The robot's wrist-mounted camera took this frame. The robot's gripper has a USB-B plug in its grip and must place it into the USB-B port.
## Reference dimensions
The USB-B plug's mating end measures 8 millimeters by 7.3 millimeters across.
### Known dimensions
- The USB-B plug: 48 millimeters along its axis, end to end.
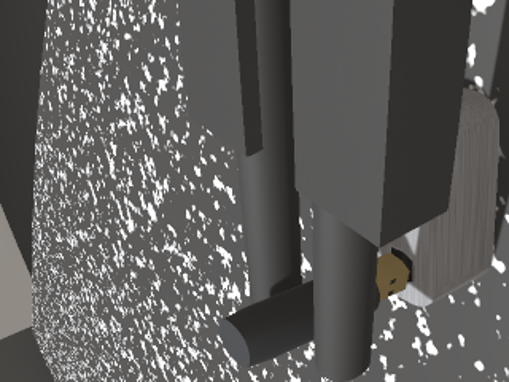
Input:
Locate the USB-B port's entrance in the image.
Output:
(402, 266)
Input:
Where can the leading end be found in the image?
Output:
(398, 272)
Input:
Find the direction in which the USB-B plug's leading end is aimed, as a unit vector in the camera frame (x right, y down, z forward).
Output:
[0.77, -0.33, 0.54]
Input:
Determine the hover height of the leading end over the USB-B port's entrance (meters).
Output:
0.0020 m
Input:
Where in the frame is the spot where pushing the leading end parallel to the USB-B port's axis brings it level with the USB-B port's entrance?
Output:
(403, 269)
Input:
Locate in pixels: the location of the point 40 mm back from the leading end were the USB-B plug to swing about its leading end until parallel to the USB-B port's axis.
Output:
(266, 335)
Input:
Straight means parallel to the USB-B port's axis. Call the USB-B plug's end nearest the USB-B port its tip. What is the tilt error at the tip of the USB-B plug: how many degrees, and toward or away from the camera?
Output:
2° away from the camera
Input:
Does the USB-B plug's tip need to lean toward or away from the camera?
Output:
It needs to lean toward the camera.
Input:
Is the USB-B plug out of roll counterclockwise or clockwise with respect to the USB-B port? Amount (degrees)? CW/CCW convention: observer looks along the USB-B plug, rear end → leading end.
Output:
Clockwise, 11 degrees
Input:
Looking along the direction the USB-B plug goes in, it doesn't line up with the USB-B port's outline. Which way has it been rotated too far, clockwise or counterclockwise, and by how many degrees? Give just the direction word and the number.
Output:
clockwise 11
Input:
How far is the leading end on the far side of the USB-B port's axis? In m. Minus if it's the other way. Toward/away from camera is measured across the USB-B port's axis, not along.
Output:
0.0000
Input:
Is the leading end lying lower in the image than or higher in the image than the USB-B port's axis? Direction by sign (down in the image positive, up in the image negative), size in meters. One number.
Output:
0.0010
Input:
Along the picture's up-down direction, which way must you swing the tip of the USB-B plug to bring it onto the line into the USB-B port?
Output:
Upward
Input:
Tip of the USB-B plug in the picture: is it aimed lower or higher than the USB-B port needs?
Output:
lower
